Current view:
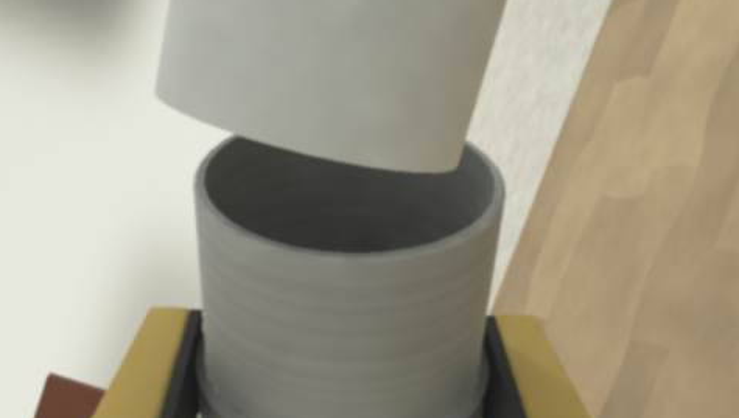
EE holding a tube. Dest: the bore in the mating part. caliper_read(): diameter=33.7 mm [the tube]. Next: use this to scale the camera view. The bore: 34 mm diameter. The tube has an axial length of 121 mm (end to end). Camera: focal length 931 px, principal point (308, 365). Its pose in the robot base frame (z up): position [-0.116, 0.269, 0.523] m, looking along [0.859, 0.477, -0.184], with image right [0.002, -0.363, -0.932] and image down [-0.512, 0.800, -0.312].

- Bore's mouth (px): (349, 175)
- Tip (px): (308, 125)
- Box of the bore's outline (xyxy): [204, 114, 495, 252]
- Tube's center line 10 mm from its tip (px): (329, 30)
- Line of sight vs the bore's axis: 62.4°
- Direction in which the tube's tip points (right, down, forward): [-0.23, 0.89, 0.39]
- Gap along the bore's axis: 8.0 mm
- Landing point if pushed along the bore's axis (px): (307, 190)

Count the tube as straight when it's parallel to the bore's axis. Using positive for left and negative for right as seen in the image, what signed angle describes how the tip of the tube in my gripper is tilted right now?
12.3°

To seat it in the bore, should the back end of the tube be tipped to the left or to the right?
left

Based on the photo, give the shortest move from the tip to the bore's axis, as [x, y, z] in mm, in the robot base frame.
[3.6, -2.2, -4.4]

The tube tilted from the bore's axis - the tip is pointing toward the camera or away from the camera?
Toward

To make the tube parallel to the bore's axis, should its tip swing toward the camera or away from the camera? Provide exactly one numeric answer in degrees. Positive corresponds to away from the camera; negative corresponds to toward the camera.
16.1

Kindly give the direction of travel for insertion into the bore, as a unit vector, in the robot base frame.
[0.15, 0.92, -0.35]

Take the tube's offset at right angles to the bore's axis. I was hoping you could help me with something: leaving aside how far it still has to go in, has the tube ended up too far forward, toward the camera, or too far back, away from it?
forward

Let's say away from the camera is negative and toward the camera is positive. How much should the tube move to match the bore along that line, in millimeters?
-3.8 mm

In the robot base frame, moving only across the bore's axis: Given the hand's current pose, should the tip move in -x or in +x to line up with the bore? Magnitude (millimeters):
+x, 3.6 mm

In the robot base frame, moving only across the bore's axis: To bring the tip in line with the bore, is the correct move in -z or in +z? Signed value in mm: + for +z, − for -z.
-4.4
